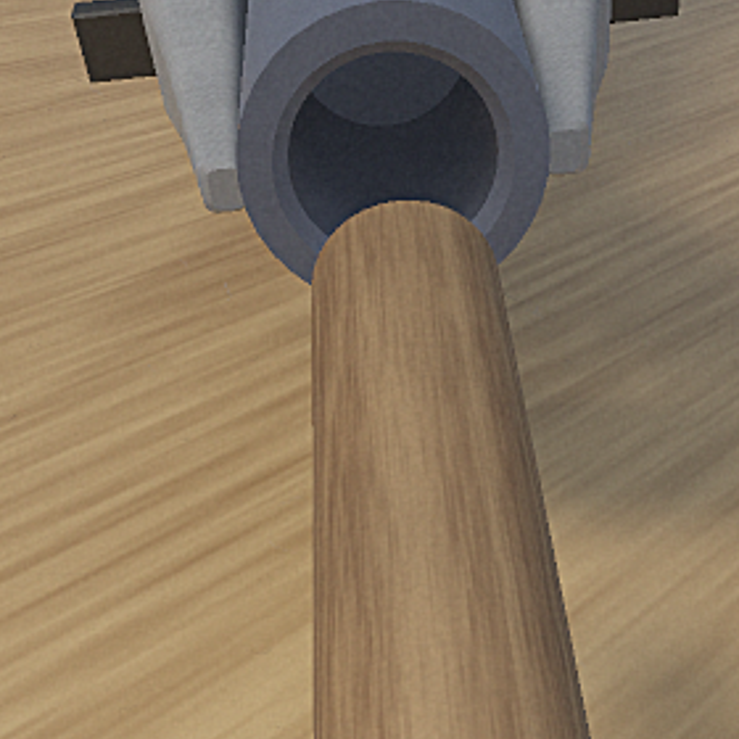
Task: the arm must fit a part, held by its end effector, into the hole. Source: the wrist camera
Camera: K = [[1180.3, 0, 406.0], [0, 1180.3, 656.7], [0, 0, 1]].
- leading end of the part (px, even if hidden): (405, 282)
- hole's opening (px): (394, 168)
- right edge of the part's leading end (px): (484, 273)
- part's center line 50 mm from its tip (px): (435, 583)
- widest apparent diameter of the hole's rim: 212 px
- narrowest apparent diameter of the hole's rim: 204 px
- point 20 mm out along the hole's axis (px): (402, 250)
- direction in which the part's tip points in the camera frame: [-0.06, -0.75, 0.65]

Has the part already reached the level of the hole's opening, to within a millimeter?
no
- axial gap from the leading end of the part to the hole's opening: 23.3 mm
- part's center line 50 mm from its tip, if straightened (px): (435, 583)
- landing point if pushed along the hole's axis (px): (395, 185)
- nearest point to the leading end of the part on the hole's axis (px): (403, 264)

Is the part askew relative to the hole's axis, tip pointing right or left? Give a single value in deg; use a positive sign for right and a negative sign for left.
0

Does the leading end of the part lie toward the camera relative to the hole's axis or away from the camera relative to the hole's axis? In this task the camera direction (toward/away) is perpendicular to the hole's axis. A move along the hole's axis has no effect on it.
away
